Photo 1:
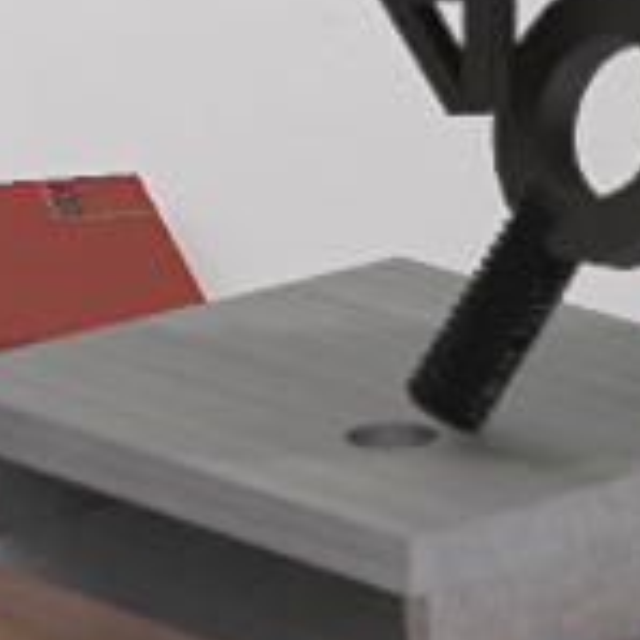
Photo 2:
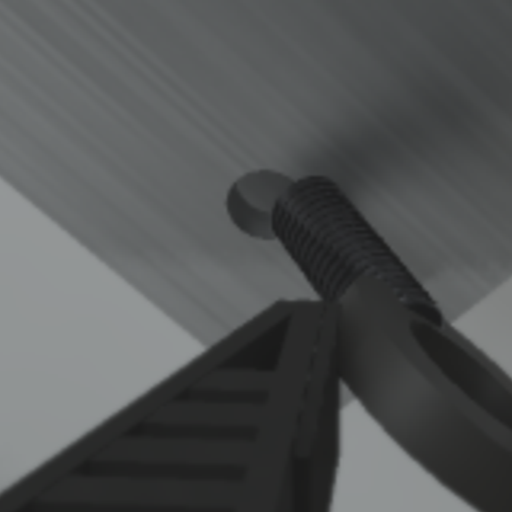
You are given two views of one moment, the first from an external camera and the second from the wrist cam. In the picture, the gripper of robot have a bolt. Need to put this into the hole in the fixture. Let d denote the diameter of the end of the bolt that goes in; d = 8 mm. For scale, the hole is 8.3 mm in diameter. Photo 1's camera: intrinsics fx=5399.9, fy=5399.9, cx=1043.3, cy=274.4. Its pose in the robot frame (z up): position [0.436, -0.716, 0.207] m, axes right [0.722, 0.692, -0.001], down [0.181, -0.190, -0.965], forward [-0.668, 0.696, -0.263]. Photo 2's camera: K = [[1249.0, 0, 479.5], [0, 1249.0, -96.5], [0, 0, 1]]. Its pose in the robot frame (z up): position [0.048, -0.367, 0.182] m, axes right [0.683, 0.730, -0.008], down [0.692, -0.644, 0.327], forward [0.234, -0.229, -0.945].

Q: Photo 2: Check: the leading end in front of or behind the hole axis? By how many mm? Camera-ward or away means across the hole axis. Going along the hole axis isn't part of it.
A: In front, 2.1 mm

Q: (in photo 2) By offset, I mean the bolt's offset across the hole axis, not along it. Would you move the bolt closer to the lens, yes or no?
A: No

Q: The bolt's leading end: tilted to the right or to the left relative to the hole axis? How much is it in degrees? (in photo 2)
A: Left, 31°

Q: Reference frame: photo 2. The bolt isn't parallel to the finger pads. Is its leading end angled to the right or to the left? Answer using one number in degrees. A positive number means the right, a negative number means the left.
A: -31

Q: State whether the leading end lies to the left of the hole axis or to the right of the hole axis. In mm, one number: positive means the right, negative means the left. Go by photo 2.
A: 3.9

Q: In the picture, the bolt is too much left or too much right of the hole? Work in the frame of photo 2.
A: Too much right
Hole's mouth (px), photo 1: [392, 435]
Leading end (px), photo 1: [442, 409]
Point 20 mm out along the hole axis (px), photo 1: [384, 212]
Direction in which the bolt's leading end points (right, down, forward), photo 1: [-0.52, 0.82, 0.24]
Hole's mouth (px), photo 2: [266, 205]
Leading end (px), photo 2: [305, 208]
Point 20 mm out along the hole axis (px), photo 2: [227, 331]
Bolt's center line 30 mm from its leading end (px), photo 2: [452, 398]
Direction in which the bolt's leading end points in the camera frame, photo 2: [-0.51, -0.33, 0.79]
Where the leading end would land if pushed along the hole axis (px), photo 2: [308, 197]
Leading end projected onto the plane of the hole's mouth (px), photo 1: [443, 431]
